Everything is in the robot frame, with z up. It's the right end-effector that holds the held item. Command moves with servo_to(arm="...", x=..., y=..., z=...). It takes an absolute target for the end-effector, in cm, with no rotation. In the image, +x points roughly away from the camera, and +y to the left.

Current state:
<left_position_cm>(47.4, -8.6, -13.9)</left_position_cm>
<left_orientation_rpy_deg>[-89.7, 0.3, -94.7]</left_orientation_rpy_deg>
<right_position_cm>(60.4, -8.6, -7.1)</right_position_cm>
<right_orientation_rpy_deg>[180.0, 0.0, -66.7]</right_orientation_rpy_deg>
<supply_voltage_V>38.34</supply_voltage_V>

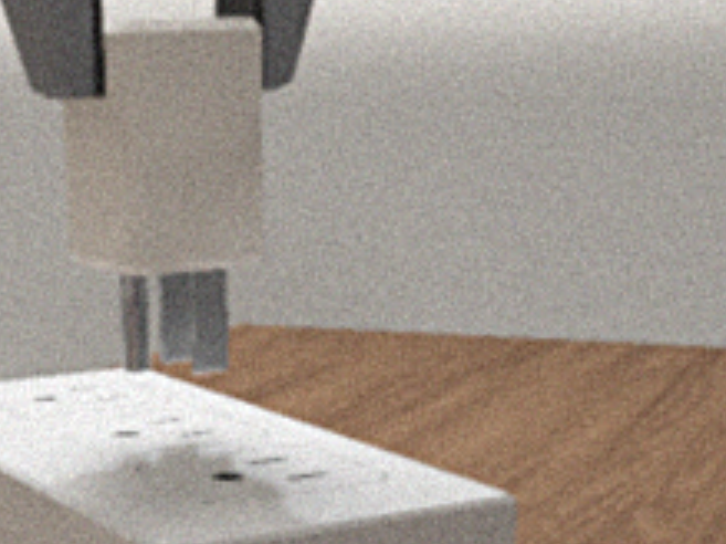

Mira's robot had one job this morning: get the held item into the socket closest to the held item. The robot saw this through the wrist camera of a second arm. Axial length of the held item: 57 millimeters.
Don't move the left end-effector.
servo_to(arm="left", x=47.4, y=-8.6, z=-13.9)
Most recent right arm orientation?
[180.0, 0.0, -66.7]
